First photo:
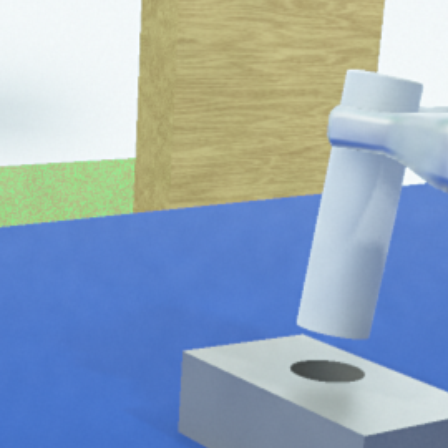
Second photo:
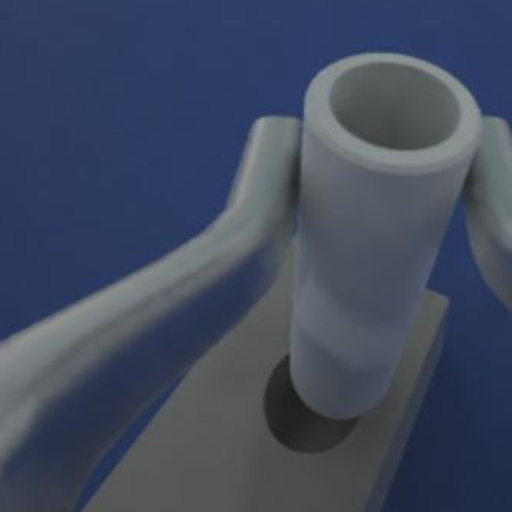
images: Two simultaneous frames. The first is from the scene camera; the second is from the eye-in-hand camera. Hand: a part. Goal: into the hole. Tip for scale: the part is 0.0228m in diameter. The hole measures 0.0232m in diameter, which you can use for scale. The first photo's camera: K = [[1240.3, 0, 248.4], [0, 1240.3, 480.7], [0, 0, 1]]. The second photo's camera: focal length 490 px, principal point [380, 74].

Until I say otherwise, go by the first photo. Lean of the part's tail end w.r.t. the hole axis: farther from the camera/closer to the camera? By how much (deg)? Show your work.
If it were straight, the part would be seen about 75° from end-on
It's seen about 81° from end-on
Its tail end leans 81 - 75 = 6° farther from the camera, so its lower end points closer to the camera
So: 6 degrees farther

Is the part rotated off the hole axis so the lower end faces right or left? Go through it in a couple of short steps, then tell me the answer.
Lower end at [332, 330]
50 mm back along its center line: [367, 165]
If it were straight, that would be at [349, 164]
The difference has a component of 17.9 px right
At about 3.4 px/mm, that's 17.9 / 3.4 = 5.3 mm
Its tail end leans asin(5.3 / 50) = 6° that way, so its lower end points left
So: Left

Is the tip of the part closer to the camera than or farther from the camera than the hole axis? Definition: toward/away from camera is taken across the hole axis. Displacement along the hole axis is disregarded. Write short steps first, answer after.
The first photo: lower end at [332, 330], hole at [327, 371]
The second photo: lower end at [342, 358], hole at [315, 393]
Let g be the gap along the axis, d the offset away from the first photo's camera, and s the offset to the right in the first photo
s ≈ 0.4 mm
In the first photo it looks 12.6 mm out along the axis: 0.96 g + 0.29 d = 12.6
In the second photo it looks 6.9 mm across the axis (right is positive): 1.0 d + 0.09 s = 6.9
Solving: g = 11.1 mm, d = 6.9 mm
So: Farther
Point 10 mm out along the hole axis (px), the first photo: [330, 339]
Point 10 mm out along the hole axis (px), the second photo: [311, 371]
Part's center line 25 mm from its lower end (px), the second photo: [354, 301]
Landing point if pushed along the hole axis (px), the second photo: [344, 382]
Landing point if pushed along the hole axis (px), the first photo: [329, 364]

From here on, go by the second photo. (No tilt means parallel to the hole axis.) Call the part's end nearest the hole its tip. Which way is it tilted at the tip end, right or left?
left

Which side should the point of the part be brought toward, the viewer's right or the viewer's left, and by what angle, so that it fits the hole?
The viewer's right, 7°
